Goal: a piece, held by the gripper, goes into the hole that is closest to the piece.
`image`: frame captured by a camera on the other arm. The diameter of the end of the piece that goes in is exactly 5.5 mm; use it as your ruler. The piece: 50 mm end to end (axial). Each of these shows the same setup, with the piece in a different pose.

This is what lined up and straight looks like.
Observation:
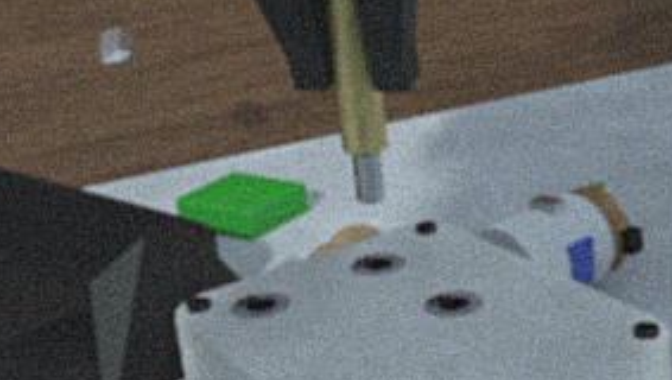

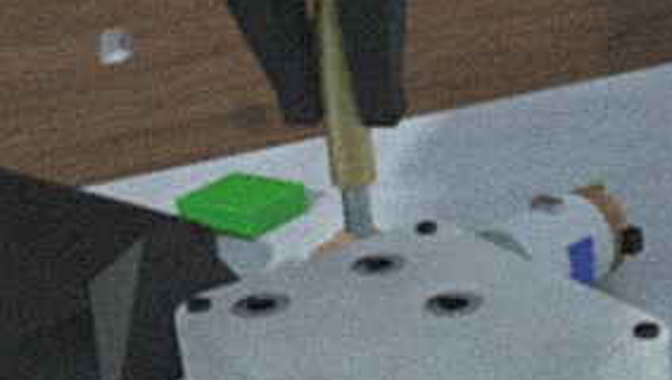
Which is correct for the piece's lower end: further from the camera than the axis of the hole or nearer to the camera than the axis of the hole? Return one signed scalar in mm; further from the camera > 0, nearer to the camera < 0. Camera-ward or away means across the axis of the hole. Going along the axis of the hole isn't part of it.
1.4

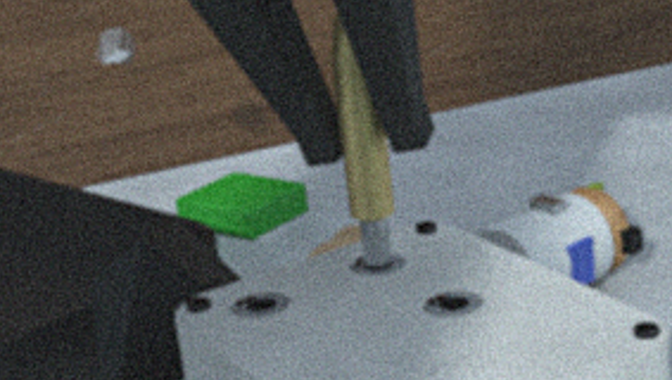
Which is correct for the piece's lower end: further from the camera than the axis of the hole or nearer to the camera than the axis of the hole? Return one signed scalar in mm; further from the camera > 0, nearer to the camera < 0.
-0.2

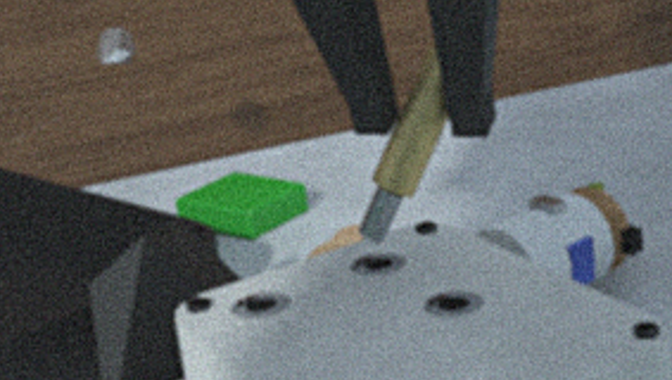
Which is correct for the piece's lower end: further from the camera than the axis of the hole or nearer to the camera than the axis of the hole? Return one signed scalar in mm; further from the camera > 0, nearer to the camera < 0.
-5.4

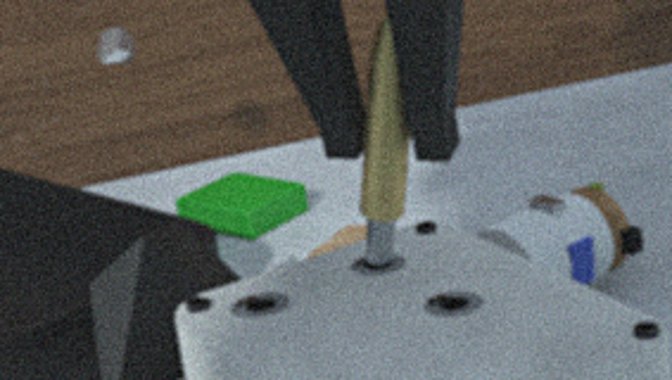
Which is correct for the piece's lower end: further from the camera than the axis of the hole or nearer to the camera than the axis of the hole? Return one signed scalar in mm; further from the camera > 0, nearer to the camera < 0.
0.1

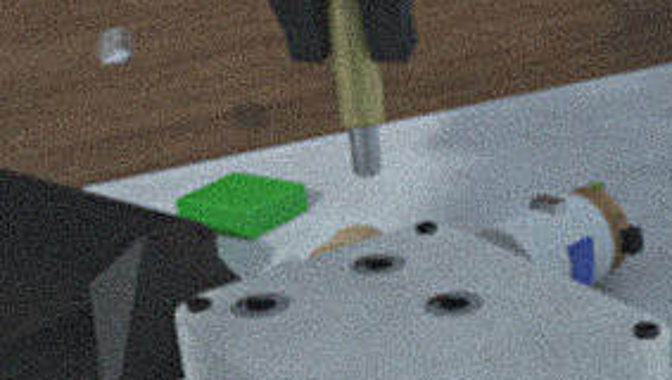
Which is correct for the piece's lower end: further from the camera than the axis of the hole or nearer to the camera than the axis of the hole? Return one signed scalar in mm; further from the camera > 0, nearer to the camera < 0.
-0.1

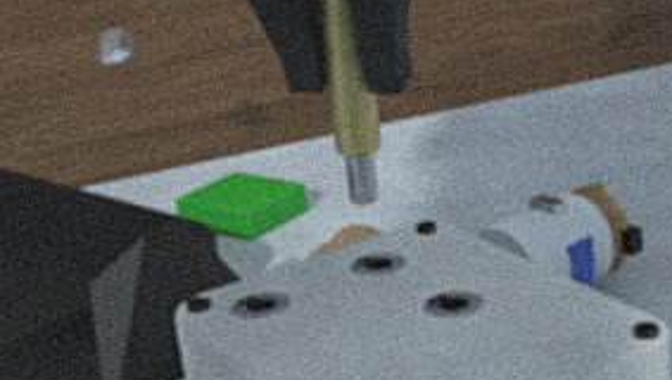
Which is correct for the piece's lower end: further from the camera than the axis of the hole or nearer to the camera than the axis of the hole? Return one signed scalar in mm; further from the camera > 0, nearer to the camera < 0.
2.7

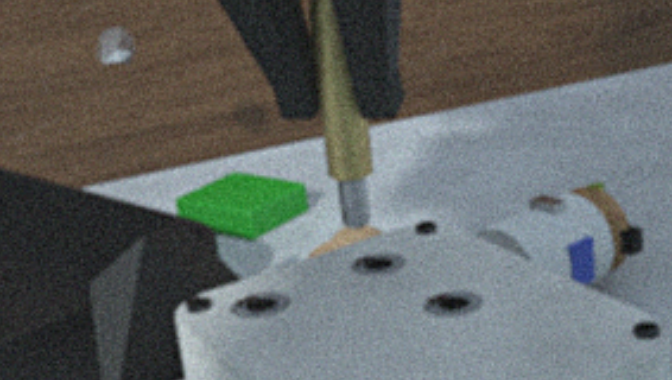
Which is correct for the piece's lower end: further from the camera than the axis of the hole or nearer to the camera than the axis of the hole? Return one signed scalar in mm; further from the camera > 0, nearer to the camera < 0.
1.6
